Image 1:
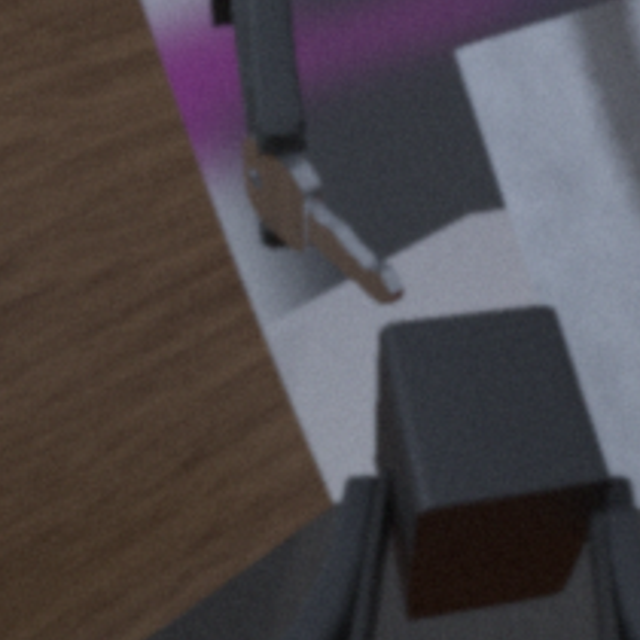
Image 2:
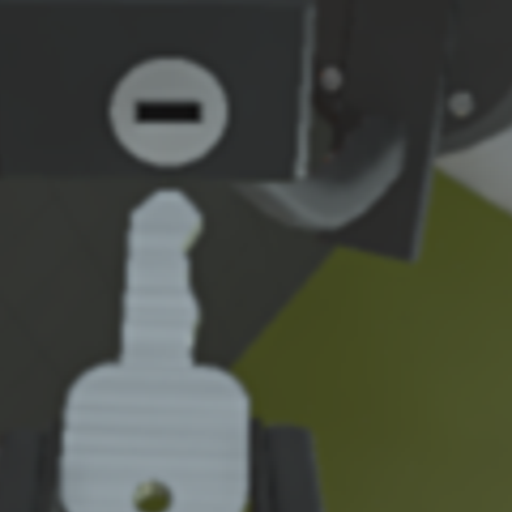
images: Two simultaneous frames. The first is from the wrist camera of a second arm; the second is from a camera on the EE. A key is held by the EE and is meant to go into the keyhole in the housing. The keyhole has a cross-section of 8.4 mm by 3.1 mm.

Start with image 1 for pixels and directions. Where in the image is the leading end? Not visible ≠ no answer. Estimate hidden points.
(398, 295)
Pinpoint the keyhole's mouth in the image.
(440, 379)
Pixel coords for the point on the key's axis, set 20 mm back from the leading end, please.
(320, 226)
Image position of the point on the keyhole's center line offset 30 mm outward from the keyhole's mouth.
(405, 230)
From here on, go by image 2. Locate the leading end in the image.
(169, 198)
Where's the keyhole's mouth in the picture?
(168, 112)
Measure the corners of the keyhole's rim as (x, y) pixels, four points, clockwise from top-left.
(134, 100), (203, 101), (202, 124), (134, 123)
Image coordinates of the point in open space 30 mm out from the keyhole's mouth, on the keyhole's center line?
(170, 225)
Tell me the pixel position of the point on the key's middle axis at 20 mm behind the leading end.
(161, 358)
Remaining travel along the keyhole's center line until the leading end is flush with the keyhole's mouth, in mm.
16.5 mm
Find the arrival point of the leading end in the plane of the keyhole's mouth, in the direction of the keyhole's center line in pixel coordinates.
(168, 139)
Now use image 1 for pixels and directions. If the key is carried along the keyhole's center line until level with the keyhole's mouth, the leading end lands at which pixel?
(417, 382)
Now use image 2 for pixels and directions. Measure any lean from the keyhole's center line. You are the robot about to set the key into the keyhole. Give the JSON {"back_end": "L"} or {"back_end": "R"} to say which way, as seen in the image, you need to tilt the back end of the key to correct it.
{"back_end": "R"}
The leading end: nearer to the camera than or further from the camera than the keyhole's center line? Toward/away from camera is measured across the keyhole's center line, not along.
Further
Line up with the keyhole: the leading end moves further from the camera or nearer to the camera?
Nearer
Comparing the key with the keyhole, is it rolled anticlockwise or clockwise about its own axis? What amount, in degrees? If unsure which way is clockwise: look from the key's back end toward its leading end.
1.8 deg anticlockwise
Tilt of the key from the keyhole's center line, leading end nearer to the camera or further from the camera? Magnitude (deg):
31.0 deg nearer
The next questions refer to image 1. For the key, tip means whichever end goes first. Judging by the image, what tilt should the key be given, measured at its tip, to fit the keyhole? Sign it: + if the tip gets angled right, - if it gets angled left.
-30.9°
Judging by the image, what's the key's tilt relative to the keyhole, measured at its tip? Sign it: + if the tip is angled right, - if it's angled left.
30.9°
